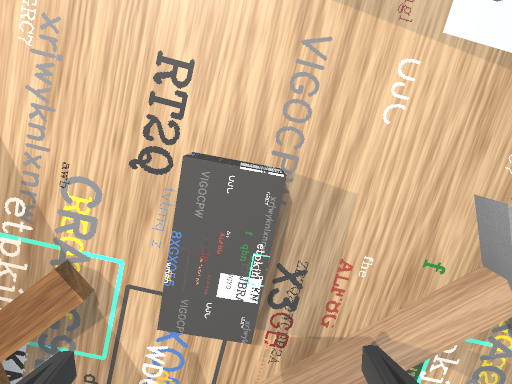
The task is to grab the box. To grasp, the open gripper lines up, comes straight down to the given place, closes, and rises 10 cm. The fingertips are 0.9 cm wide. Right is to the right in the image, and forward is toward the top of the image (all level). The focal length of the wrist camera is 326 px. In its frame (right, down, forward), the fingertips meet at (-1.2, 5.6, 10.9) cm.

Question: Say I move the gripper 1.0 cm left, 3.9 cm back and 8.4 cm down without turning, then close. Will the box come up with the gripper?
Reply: Yes

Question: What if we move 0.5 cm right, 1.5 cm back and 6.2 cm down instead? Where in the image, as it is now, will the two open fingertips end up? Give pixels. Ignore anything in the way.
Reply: (150, 305) and (330, 302)

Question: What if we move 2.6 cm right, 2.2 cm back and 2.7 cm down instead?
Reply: (176, 363) and (398, 358)

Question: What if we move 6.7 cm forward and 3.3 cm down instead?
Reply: (101, 152) and (343, 151)
